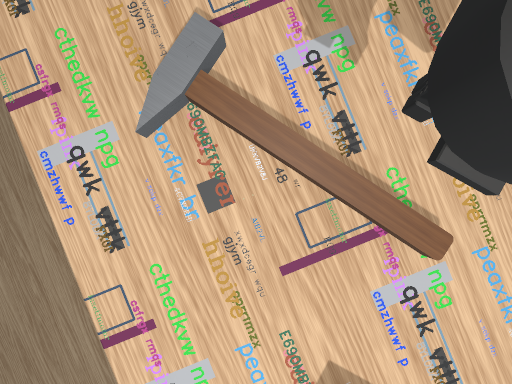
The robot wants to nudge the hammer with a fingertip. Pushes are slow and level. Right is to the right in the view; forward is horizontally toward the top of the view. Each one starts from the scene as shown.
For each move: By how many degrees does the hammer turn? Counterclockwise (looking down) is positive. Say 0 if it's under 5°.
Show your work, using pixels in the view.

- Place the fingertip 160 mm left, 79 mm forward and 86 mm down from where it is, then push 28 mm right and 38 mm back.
Center of mass: (201, 84)
Path: (164, 33) to (199, 81)
Looking along the push, its line passes 1 mm left of the center of mass.
That leaves almost no lever to turn it.
Answer: 0

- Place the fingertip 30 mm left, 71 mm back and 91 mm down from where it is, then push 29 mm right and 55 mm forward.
Center of mass: (201, 84)
Path: (326, 220) to (362, 153)
Looking along the push, its line passes 140 mm right of the center of mass.
Pushing on the right turns it counterclockwise.
Answer: 19

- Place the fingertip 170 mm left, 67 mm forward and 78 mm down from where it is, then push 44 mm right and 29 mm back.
Center of mass: (201, 84)
Path: (148, 44) to (205, 82)
Looking along the push, its line passes 2 mm left of the center of mass.
That leaves almost no lever to turn it.
Answer: 0

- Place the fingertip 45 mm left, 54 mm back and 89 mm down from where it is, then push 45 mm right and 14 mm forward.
Center of mass: (201, 84)
Path: (308, 200) to (363, 183)
Looking along the push, its line passes 112 mm right of the center of mass.
Pushing on the right turns it counterclockwise.
Answer: 11

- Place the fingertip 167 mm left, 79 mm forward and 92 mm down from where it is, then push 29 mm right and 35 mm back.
Center of mass: (201, 84)
Path: (158, 37) to (194, 79)
Looking along the push, its line passes 1 mm right of the center of mass.
That leaves almost no lever to turn it.
Answer: 0
